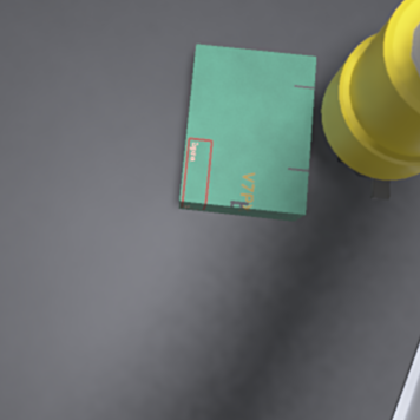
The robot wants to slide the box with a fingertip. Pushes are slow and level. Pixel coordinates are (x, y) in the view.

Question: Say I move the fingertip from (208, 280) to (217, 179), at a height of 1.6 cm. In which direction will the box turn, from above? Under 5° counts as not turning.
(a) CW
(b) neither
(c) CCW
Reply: a
